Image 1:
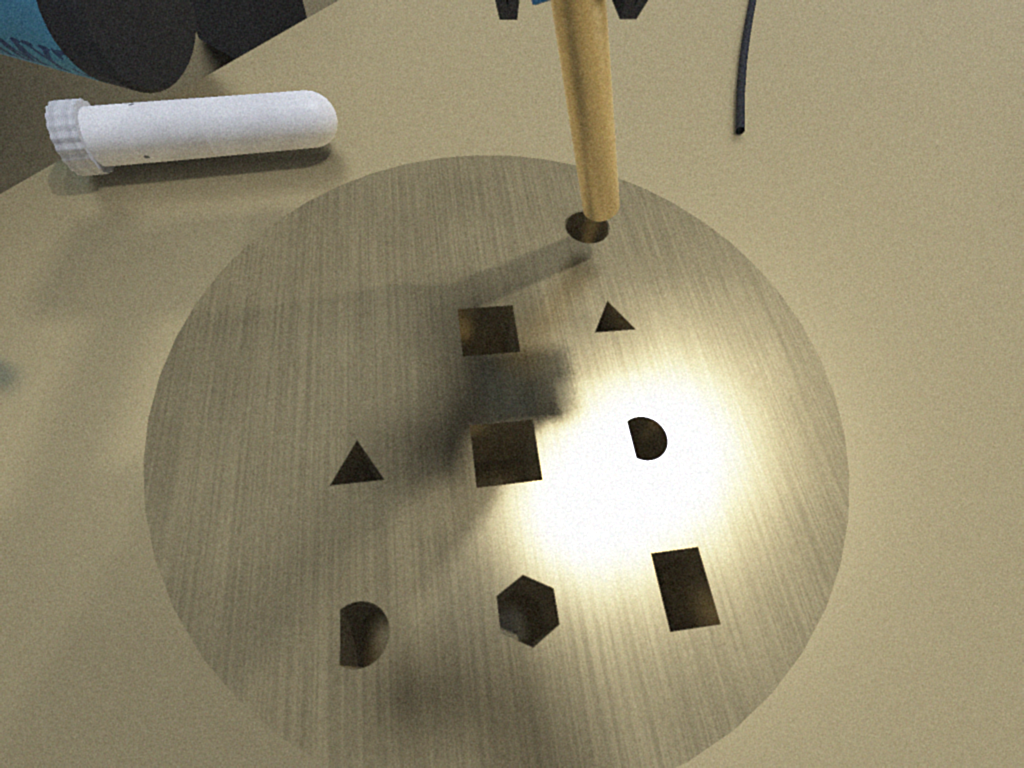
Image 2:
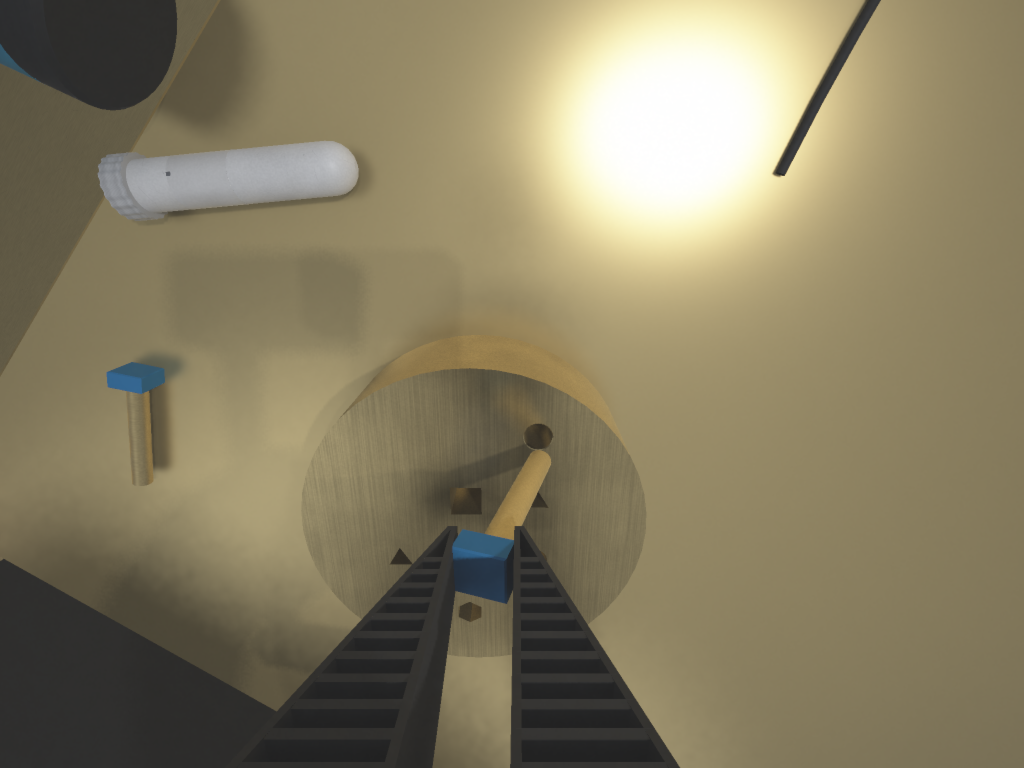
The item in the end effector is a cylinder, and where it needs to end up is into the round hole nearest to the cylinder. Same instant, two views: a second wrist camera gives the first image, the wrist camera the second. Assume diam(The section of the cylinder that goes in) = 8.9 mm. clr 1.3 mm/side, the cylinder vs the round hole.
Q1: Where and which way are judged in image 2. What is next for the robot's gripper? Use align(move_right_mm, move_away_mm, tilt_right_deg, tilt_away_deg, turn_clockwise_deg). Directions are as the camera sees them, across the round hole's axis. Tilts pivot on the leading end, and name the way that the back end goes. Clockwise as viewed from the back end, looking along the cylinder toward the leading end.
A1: align(0.1, -4.4, 18, 0, 0)
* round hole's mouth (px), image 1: (587, 226)
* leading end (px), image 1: (601, 206)
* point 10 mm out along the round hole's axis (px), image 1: (595, 197)
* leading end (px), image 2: (539, 460)
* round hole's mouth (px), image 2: (538, 437)
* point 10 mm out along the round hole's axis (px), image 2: (539, 448)
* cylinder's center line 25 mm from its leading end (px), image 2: (520, 497)
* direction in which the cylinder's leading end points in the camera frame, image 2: [0.30, -0.36, 0.88]
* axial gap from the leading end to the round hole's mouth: 11 mm
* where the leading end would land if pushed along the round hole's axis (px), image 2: (538, 446)
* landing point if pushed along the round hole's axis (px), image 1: (591, 238)

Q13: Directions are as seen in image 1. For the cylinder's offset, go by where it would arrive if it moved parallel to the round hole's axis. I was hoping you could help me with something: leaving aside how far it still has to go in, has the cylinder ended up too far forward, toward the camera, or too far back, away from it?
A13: forward

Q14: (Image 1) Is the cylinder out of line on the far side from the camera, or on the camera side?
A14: On the camera side, 4 mm.
